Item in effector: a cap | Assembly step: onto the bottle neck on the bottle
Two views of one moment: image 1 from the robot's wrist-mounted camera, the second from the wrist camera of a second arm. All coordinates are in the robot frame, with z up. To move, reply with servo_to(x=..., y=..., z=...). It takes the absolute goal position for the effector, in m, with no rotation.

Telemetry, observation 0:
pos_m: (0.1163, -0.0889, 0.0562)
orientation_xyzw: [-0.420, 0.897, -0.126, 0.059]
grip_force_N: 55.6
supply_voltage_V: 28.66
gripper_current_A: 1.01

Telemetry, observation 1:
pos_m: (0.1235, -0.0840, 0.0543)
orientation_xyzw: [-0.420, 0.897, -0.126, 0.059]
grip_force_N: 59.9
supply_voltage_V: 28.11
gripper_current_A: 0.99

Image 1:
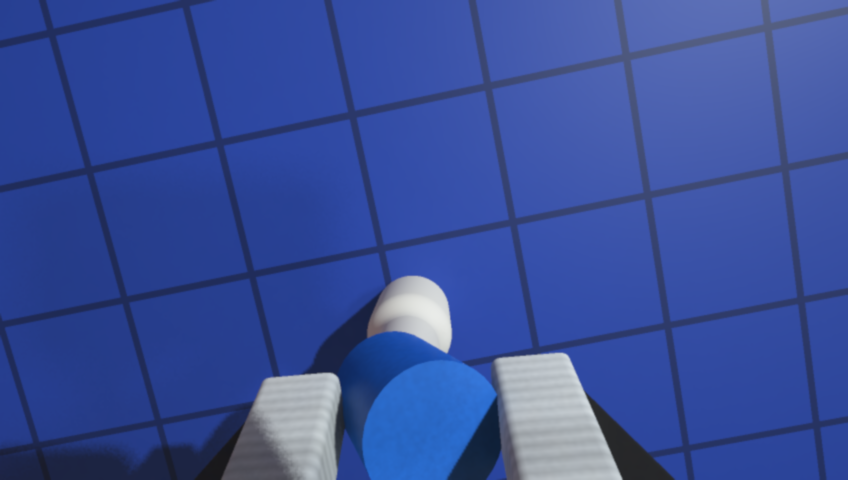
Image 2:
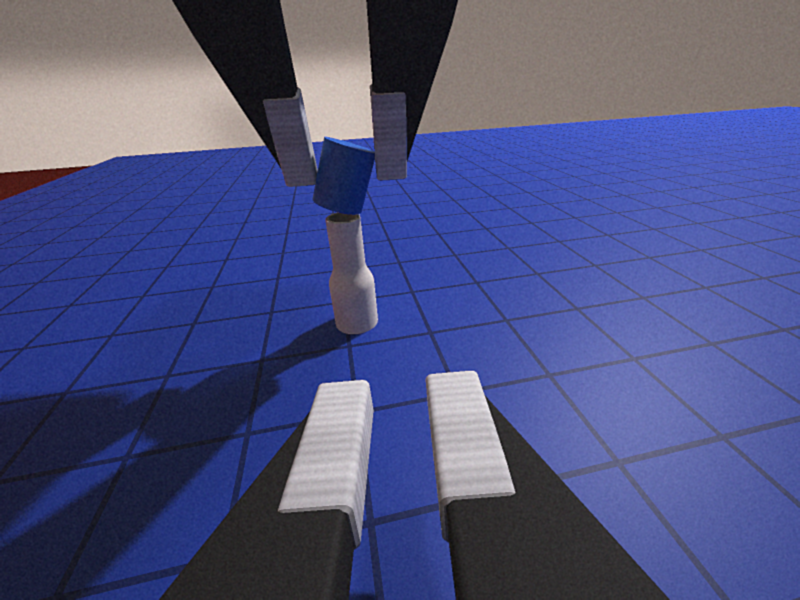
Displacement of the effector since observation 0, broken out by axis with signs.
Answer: (0.0072, 0.0049, -0.0019)

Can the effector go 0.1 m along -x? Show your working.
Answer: Now at (0.1235, -0.0840, 0.0543)
Move by (-0.1000, 0.0000, 0.0000)
x: 0.1235 - 0.1000 = 0.0235
y: -0.0840 + 0.0000 = -0.0840
z: 0.0543 + 0.0000 = 0.0543
Answer: servo_to(x=0.0235, y=-0.0840, z=0.0543)
